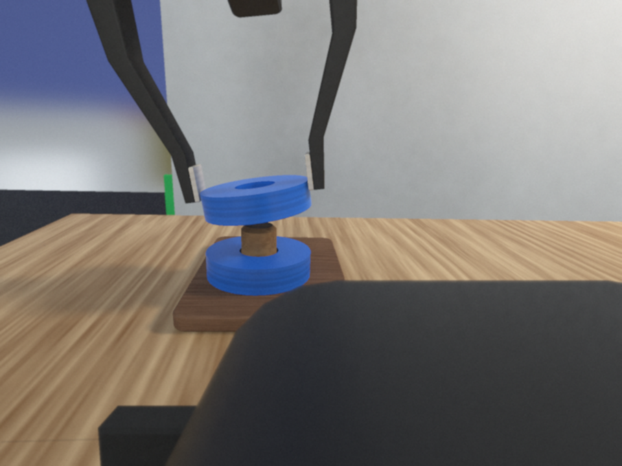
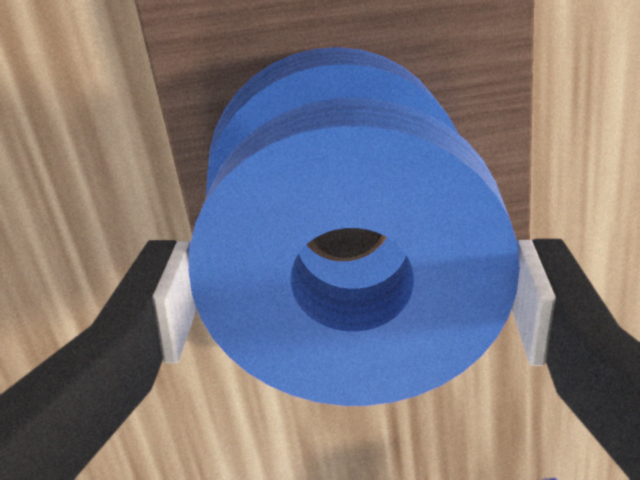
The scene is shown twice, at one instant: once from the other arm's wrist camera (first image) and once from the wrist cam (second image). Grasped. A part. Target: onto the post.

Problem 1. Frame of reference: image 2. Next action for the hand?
Swing the part's rear end 8 degrees right, pivoting on its leading end. Then guide it straight on.

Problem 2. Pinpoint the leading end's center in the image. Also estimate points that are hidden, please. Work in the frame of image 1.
(259, 210)

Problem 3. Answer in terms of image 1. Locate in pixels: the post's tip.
(258, 224)

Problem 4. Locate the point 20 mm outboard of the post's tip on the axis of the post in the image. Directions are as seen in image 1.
(258, 185)

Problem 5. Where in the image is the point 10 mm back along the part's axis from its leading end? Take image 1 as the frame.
(255, 191)

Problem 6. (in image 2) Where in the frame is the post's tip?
(347, 225)

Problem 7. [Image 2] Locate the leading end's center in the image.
(352, 241)

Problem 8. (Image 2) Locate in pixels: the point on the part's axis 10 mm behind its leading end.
(352, 271)

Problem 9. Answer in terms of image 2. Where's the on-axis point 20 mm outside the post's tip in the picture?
(363, 282)

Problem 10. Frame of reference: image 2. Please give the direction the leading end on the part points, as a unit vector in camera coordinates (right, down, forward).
[0.05, -0.49, 0.87]

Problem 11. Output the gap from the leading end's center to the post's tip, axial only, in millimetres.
7

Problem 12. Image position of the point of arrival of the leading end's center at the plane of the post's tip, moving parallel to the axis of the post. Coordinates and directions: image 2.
(347, 222)

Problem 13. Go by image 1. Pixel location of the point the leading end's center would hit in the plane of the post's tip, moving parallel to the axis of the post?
(259, 224)

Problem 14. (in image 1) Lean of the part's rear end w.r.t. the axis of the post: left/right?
Left

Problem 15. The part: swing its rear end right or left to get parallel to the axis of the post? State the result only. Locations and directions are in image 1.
Right
